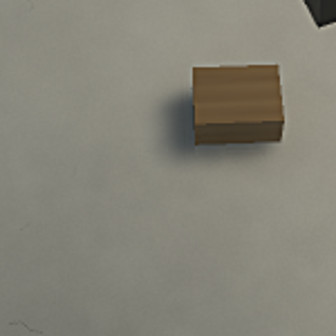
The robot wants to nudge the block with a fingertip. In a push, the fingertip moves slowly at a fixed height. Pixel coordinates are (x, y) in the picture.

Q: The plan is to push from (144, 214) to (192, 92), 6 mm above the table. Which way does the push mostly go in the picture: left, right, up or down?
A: up

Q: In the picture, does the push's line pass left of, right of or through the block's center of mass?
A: Left of it

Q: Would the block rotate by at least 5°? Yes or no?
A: Yes
